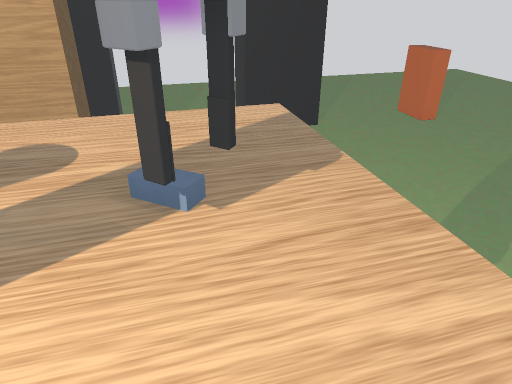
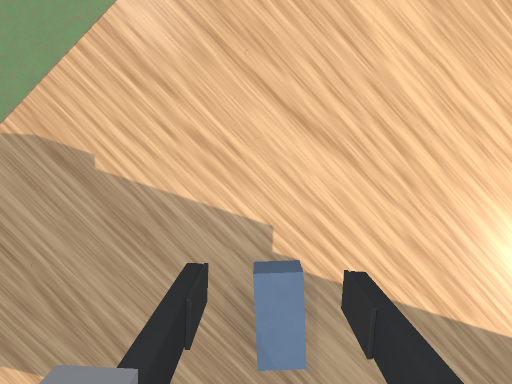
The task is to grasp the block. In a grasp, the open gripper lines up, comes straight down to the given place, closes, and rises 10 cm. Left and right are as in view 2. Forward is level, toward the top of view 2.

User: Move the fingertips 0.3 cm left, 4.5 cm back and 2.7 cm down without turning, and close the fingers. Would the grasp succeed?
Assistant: Yes

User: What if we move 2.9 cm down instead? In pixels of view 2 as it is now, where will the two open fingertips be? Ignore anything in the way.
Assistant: [215, 263] and [330, 269]

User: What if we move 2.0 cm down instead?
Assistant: [213, 268] and [333, 274]

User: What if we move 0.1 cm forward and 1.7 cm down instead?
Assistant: [212, 269] and [334, 275]

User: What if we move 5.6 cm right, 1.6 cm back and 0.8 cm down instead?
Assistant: [320, 306] and [447, 313]

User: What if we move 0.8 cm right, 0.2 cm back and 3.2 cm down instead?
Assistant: [230, 264] and [342, 270]

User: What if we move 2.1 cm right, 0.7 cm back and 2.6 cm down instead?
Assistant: [253, 276] and [369, 282]

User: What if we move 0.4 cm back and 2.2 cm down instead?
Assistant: [214, 274] and [332, 280]

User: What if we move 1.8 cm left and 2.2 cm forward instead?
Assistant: [168, 237] and [304, 244]
